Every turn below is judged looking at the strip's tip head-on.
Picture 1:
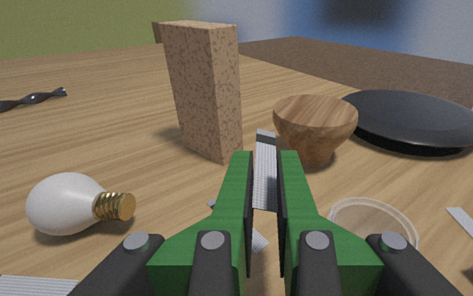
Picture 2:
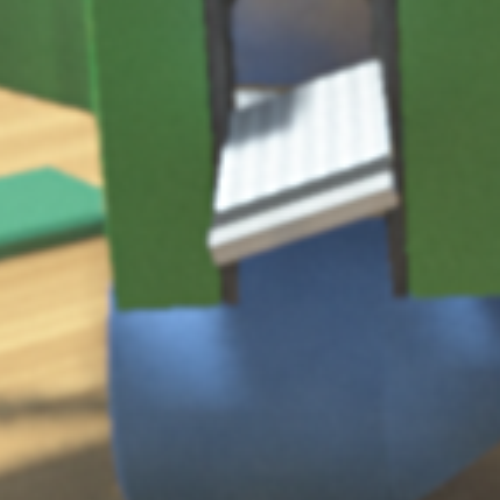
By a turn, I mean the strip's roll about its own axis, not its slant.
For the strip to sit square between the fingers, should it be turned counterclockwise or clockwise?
clockwise

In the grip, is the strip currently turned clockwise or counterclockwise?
counterclockwise
